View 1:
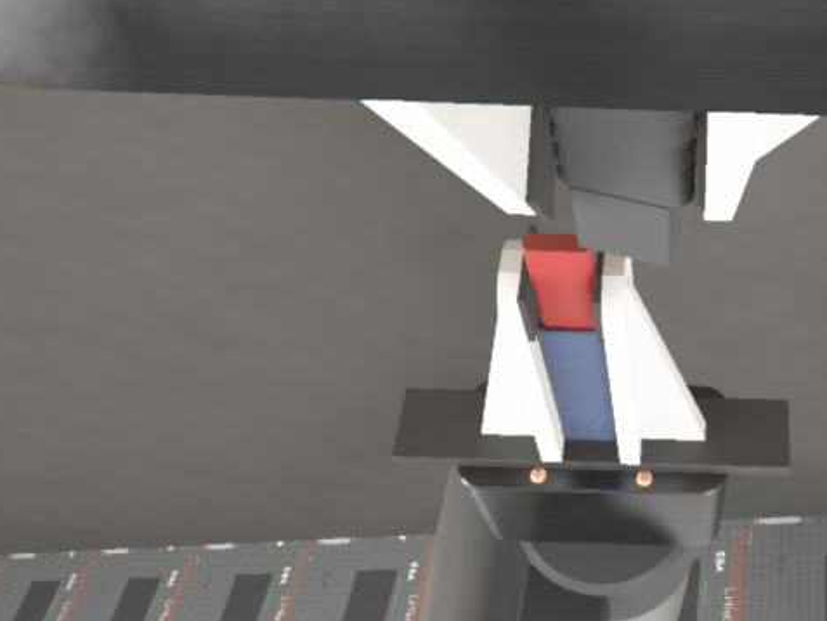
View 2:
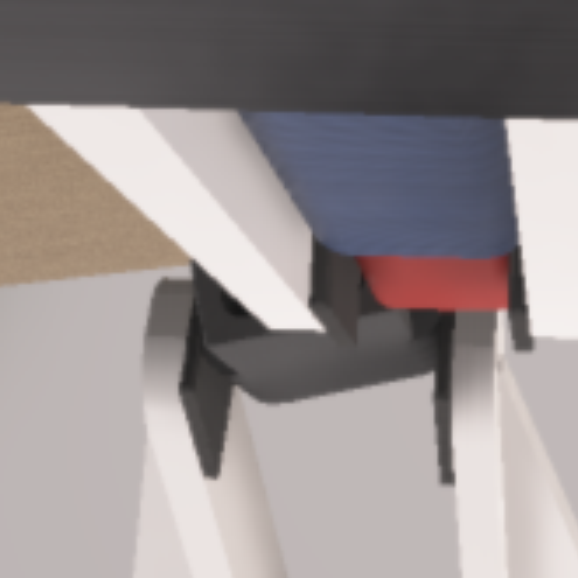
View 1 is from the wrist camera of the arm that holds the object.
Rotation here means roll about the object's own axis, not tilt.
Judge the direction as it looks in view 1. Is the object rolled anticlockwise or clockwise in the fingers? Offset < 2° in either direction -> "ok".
clockwise

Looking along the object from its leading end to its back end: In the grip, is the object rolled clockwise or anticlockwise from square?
anticlockwise

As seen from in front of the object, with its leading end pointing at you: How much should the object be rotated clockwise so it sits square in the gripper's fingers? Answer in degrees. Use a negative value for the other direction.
13
